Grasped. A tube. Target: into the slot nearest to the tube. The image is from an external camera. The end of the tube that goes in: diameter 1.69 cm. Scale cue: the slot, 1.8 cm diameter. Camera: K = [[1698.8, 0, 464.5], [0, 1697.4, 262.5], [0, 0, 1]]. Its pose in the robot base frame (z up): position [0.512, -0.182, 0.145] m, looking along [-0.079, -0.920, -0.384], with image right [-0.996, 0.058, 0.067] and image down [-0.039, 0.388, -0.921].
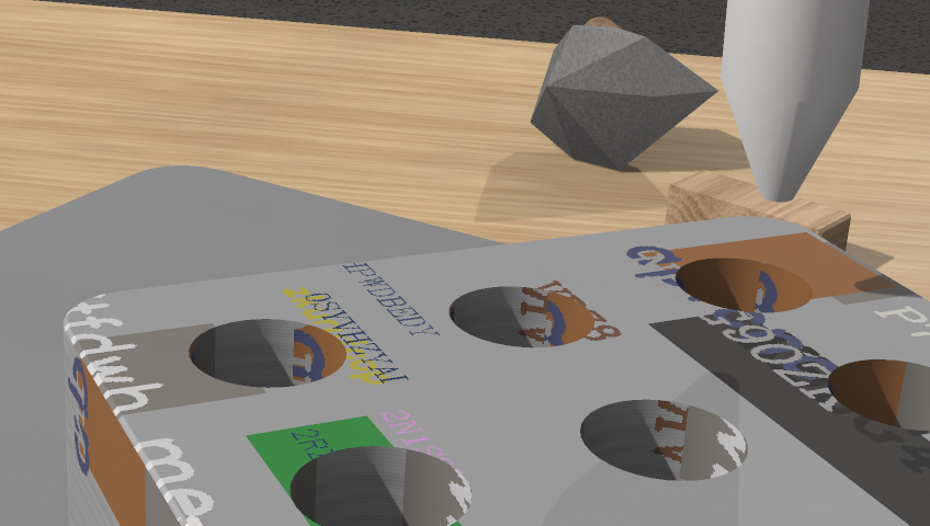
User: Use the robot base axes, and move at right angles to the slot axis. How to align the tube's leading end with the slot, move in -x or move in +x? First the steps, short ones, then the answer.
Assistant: Move right ≈ -2.6 mm, along [-0.96, 0.27, 0.00]
Move away from the camera ≈ 2.2 mm, along [-0.27, -0.96, 0.00]
x: -2.6 × -0.96 + 2.2 × -0.27 = 1.9 mm
Answer: +x

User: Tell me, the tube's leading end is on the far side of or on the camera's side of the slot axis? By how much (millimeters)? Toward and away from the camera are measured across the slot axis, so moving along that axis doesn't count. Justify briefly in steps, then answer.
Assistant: Tip at (776, 196), slot at (743, 284)
Gap along the axis ≈ 13.5 mm
Pushed straight in, it lands at (762, 293)
Its miss has a component of 6.3 px towards the camera
Scale that way ≈ 2.91 px/mm
Offset = 6.3 / 2.91 = 2.2 mm
Answer: Camera's side, 2.2 mm

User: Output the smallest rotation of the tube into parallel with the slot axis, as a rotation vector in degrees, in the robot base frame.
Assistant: [0, -2, 0]

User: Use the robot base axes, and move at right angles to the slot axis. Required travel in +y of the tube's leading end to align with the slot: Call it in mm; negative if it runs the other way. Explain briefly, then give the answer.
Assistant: Move right ≈ -2.6 mm, along [-0.96, 0.27, 0.00]
Move away from the camera ≈ 2.2 mm, along [-0.27, -0.96, 0.00]
y: -2.6 × 0.27 + 2.2 × -0.96 = -2.8 mm
Answer: -2.8

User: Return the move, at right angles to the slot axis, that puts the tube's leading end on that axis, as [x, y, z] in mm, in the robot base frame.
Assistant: [1.9, -2.8, 0.0]

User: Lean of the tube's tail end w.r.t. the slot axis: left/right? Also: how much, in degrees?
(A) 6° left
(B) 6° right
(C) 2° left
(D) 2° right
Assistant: C

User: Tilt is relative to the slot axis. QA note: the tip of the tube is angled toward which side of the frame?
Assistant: Right

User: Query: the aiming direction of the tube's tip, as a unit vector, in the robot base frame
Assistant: [-0.03, 0.01, -1.00]

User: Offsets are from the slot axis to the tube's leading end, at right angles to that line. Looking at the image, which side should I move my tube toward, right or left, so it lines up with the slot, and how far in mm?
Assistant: Left, 2.6 mm

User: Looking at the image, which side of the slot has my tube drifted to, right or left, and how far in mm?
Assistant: Right, 2.6 mm

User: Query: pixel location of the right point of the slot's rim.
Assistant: (812, 294)

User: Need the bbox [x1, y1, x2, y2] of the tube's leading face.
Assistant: [760, 190, 793, 202]

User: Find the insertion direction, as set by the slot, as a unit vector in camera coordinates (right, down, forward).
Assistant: [-0.07, 0.92, 0.38]

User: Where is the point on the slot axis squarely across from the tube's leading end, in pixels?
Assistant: (757, 188)

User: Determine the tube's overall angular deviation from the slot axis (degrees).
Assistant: 2°
